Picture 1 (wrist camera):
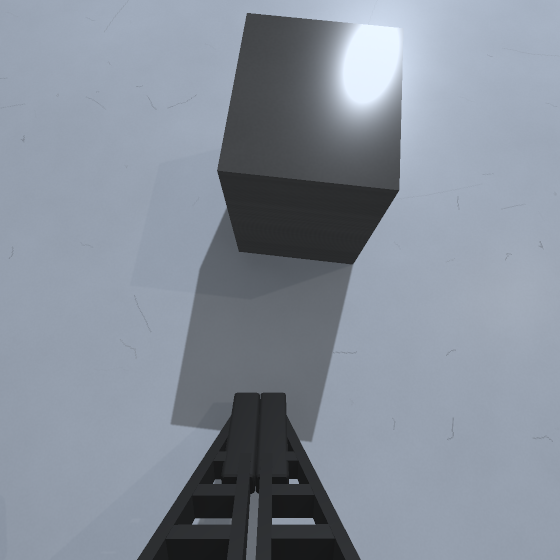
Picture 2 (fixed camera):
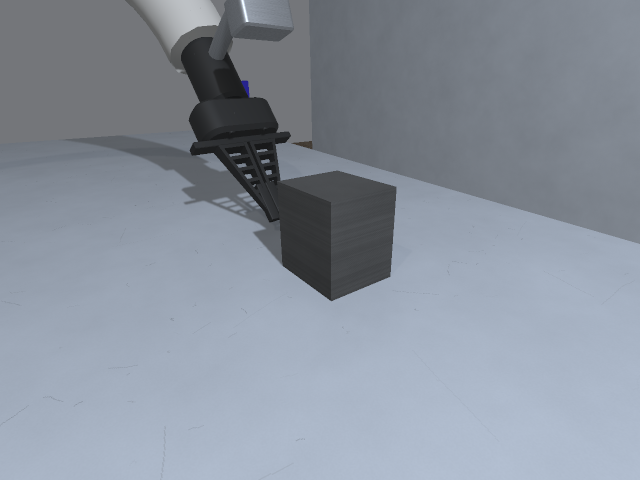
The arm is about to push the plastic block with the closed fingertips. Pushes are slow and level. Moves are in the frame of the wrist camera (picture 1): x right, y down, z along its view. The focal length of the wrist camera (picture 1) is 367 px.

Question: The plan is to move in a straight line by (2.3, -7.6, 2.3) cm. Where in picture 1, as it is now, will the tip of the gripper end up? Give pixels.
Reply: (317, 204)

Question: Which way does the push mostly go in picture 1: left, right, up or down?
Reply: up

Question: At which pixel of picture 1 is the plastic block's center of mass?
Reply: (308, 157)

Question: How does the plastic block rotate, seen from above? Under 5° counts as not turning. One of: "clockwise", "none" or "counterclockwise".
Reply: counterclockwise
